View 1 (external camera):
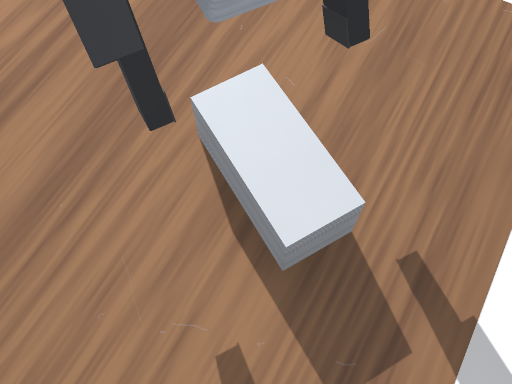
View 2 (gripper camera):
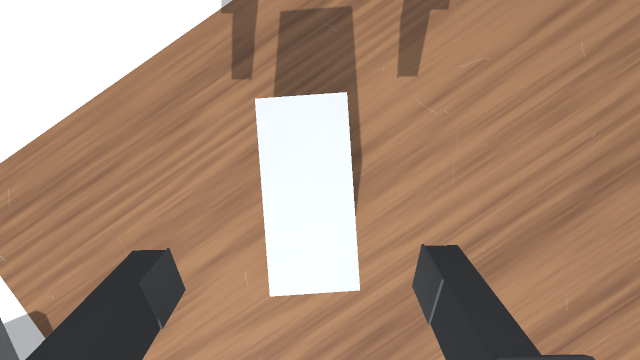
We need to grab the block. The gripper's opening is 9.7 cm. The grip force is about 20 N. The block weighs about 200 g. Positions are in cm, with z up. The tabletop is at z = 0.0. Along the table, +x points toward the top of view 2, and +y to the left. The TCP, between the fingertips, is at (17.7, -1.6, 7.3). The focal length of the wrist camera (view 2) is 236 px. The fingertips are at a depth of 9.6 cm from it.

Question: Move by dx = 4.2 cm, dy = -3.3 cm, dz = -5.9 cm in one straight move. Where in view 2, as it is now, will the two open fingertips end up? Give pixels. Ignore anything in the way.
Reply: (282, 169) and (430, 167)

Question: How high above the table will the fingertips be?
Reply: 1.4 cm

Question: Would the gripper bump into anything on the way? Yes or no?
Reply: Yes

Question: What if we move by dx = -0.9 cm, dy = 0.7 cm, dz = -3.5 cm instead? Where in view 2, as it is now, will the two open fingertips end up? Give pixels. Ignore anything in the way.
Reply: (203, 261) and (377, 258)

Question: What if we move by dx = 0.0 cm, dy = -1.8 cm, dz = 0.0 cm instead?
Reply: (223, 269) and (461, 265)
